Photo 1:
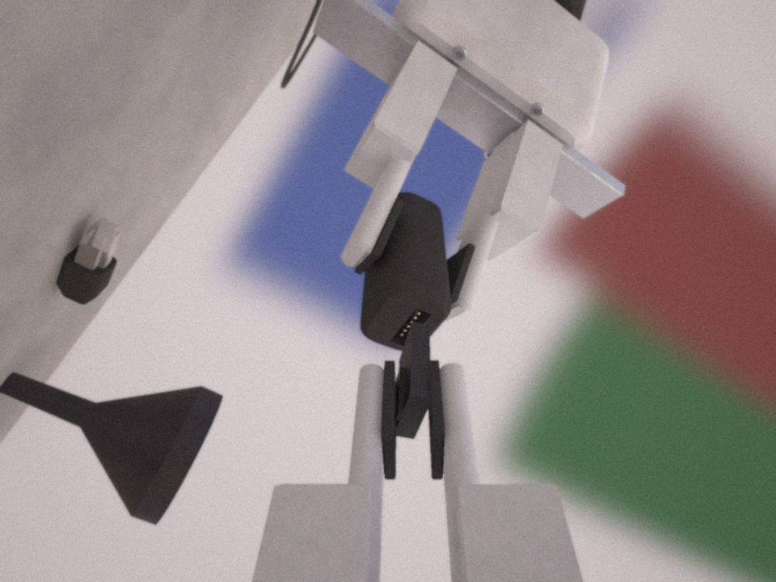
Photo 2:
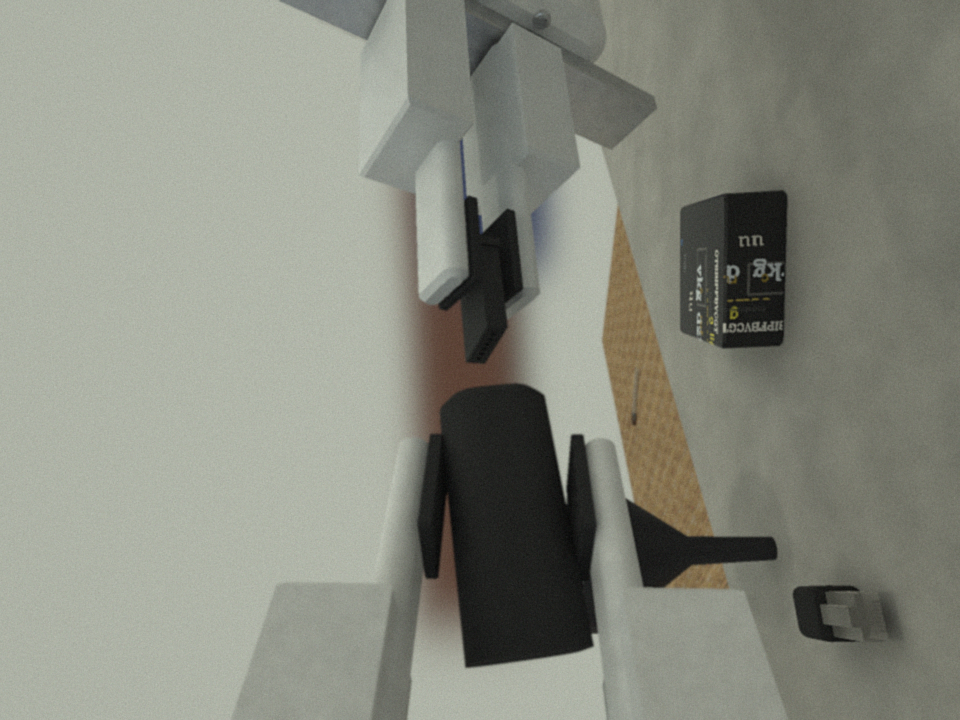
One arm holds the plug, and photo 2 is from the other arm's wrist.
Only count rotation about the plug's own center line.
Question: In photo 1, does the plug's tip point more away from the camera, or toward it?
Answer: away
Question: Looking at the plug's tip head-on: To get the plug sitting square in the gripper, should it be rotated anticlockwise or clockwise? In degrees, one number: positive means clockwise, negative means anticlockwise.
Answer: 14
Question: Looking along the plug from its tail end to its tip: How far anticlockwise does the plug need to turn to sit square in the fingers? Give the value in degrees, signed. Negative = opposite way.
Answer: 14
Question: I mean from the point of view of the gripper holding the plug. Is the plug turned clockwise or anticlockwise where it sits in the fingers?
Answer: clockwise
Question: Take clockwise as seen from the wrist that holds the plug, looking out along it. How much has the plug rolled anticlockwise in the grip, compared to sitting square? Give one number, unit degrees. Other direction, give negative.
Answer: -14
